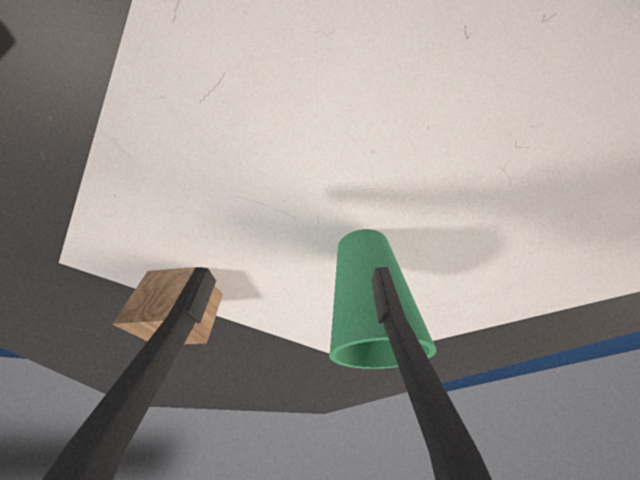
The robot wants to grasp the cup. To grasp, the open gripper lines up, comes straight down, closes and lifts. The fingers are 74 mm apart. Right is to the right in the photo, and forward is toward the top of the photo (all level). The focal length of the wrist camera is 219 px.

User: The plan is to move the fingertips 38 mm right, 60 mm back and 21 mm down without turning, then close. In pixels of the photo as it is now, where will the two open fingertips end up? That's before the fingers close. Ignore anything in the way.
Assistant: (304, 297) and (405, 297)

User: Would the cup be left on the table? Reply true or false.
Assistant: true
